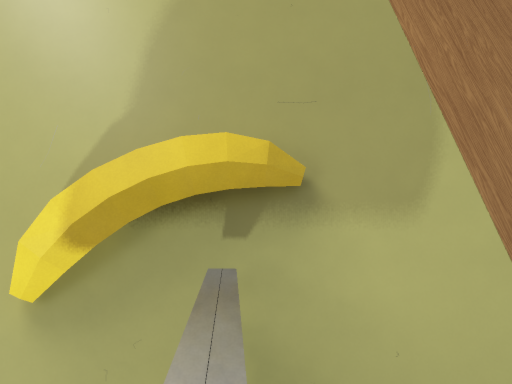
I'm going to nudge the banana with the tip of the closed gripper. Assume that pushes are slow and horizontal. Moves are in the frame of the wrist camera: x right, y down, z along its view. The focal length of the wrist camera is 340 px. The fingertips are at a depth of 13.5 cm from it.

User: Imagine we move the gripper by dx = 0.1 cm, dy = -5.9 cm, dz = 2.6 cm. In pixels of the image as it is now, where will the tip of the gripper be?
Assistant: (230, 137)

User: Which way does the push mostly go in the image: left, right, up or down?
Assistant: up

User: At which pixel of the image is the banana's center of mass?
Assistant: (155, 188)

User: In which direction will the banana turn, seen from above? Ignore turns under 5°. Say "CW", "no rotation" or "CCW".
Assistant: CCW

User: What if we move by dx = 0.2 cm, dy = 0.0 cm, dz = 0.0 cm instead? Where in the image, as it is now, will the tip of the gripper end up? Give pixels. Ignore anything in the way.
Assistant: (228, 275)
